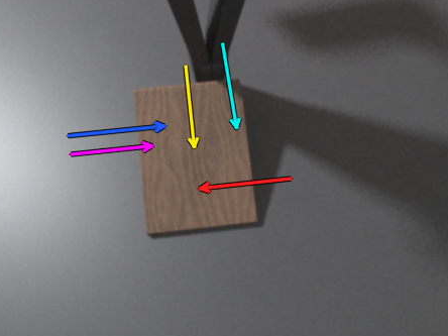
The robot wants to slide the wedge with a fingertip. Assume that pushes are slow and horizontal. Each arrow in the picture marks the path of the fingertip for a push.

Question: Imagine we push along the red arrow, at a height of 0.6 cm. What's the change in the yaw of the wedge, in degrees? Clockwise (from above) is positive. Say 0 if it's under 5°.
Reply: 36
